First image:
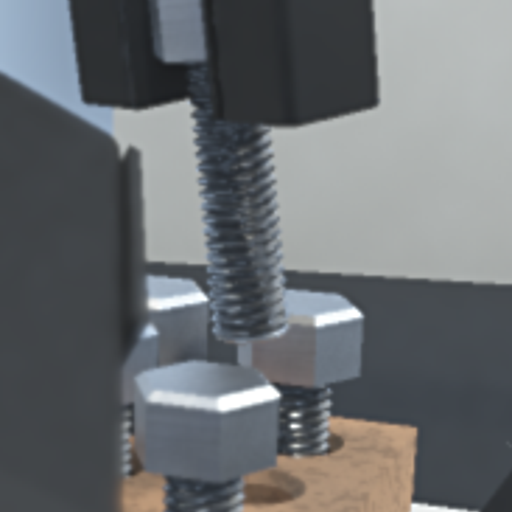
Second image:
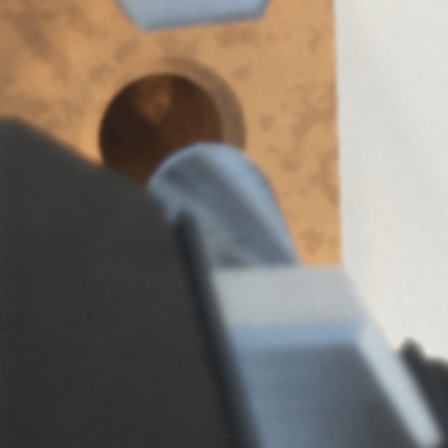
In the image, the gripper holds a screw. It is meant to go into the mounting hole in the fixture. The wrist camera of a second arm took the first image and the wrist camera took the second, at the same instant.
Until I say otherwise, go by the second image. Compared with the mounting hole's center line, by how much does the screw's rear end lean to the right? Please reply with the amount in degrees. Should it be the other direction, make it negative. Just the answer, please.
-6
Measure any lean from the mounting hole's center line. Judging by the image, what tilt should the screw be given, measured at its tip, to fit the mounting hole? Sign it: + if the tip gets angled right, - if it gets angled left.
-6°
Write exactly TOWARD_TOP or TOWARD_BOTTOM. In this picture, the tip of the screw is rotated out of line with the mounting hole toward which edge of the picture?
TOWARD_TOP
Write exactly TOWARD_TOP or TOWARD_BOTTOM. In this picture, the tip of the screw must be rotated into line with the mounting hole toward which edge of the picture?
TOWARD_BOTTOM
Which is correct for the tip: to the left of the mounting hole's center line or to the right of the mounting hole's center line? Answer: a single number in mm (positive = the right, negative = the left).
-0.6
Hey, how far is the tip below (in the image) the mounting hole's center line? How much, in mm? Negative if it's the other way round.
0.6
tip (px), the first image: (251, 332)
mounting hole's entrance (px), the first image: (252, 485)
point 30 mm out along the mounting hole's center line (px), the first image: (260, 262)
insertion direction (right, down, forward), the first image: [-0.02, 0.94, 0.34]
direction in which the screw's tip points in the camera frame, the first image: [0.12, 0.92, 0.37]
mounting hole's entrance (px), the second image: (164, 140)
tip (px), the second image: (207, 204)
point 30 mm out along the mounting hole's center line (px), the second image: (241, 225)
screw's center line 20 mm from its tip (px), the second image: (236, 299)
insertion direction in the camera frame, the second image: [-0.13, -0.38, 0.92]
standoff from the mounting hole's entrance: 21.0 mm
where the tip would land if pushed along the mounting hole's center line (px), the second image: (157, 147)
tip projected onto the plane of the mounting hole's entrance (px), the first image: (246, 486)
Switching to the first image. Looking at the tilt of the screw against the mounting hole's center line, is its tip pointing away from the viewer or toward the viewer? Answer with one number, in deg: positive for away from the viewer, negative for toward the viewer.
3
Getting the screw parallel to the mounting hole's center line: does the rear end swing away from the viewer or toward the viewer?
away
